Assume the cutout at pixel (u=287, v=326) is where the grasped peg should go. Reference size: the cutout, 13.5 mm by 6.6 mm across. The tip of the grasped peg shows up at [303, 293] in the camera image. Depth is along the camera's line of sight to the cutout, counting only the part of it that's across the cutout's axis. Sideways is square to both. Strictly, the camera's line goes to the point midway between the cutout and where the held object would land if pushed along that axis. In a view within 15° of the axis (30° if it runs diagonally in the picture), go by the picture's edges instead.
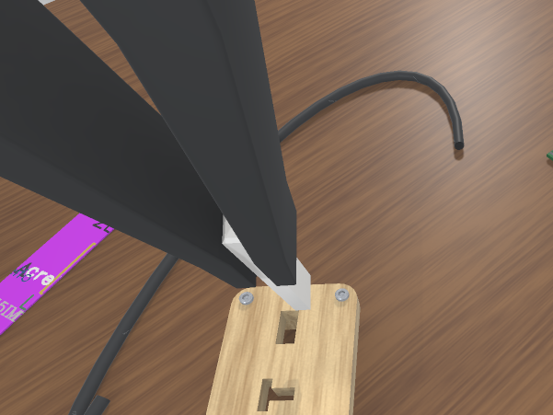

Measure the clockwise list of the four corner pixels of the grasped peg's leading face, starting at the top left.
[298, 279], [308, 278], [308, 307], [298, 308]
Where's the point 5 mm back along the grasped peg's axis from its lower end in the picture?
[299, 288]
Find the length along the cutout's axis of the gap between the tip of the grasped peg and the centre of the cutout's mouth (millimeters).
13.6 mm
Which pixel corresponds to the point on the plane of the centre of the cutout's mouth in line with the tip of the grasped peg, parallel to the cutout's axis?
[313, 314]
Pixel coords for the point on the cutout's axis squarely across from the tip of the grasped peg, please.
[275, 306]
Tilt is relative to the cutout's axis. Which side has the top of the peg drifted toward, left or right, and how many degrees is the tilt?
Left, 7.2°
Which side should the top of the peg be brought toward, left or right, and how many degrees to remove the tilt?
Right, 7.2°
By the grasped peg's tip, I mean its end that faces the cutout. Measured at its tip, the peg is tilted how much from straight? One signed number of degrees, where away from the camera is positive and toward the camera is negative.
+15.9°
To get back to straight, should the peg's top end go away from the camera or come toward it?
Away
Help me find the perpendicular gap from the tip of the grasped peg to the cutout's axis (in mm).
10.0 mm
